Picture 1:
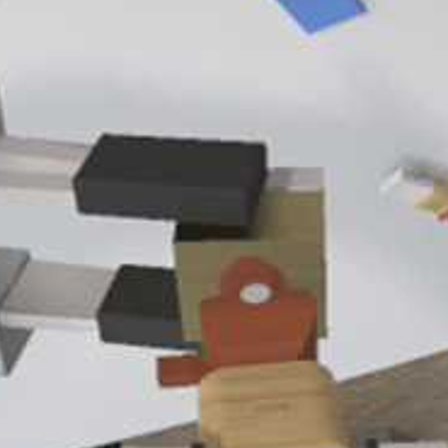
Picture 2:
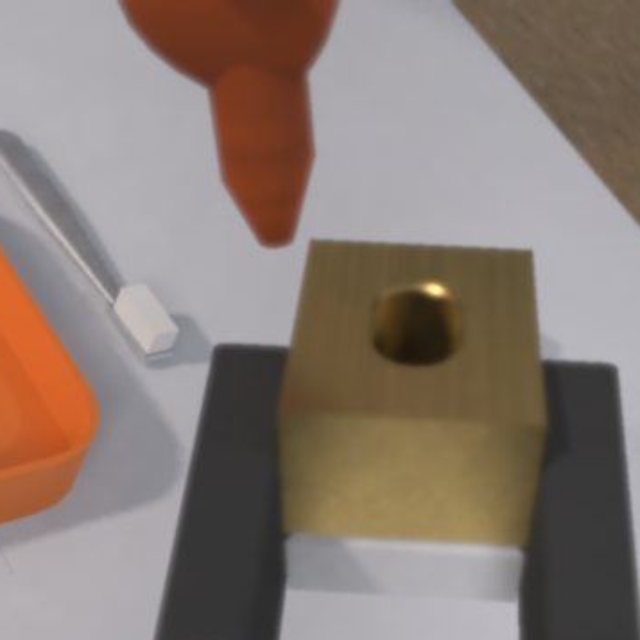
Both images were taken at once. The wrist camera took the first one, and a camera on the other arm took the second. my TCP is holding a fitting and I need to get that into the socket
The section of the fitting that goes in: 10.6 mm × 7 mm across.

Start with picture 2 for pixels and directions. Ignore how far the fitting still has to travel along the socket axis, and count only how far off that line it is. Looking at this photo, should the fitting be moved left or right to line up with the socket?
It should be moved right.
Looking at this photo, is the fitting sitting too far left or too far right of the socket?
It's sitting too far left.
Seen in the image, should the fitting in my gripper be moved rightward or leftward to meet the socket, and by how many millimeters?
Rightward, 11.9 mm
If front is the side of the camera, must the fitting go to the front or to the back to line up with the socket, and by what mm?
To the front, 1.3 mm.
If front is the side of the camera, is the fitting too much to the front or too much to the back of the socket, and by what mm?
Too much to the back, 1.3 mm.
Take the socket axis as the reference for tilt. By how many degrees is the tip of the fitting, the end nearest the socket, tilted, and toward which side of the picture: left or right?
4° to the right
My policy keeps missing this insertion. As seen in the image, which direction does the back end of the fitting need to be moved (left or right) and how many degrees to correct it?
Right, 4 degrees
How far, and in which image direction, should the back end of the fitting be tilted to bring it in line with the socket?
4° to the right
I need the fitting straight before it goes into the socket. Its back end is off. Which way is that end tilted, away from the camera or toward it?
Away from the camera.
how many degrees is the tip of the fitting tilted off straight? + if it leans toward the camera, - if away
+7°
